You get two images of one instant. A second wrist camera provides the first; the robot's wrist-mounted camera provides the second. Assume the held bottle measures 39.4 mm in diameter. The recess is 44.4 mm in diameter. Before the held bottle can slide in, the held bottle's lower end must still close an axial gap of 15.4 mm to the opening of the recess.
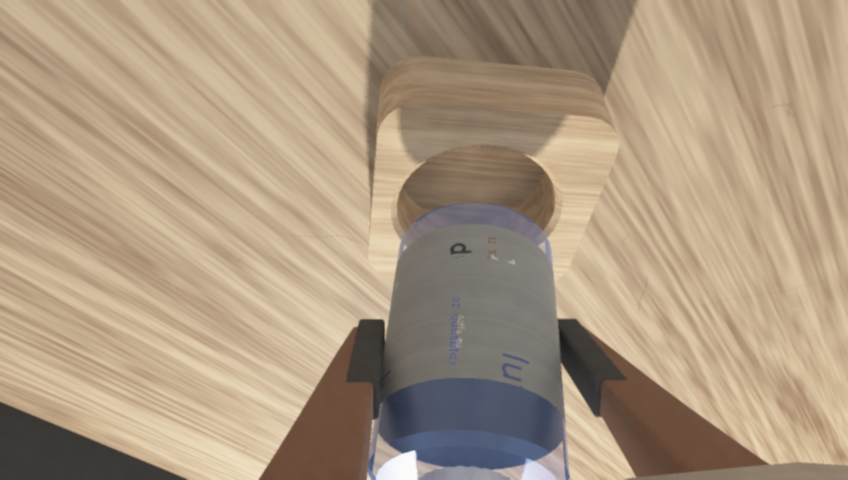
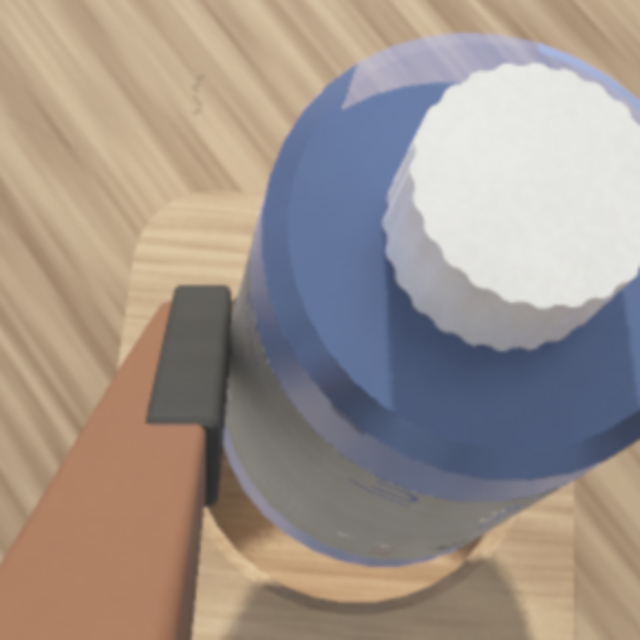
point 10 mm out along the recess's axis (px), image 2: (360, 407)
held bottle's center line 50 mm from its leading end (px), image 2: (468, 277)
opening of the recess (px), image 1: (476, 212)
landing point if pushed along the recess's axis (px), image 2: (369, 427)
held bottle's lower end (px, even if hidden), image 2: (377, 400)
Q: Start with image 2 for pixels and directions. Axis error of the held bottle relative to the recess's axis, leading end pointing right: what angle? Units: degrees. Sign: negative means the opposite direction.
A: -6
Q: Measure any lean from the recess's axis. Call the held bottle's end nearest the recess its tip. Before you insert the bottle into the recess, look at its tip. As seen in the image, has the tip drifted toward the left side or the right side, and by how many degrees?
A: The left side, 6 degrees
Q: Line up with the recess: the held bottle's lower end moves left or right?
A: left
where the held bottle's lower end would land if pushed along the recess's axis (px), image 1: (470, 211)
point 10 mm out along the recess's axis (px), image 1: (479, 238)
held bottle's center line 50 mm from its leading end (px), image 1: (468, 430)
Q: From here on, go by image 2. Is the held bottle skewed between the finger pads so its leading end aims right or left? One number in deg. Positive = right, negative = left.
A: -6
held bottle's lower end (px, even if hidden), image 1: (474, 252)
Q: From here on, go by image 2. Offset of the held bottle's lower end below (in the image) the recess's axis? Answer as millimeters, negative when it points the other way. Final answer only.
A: 0
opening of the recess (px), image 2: (356, 423)
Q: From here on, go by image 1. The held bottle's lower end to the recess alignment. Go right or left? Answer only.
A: right
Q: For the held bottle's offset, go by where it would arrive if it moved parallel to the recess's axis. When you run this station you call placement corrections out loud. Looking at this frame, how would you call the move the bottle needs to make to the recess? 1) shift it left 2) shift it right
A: 2
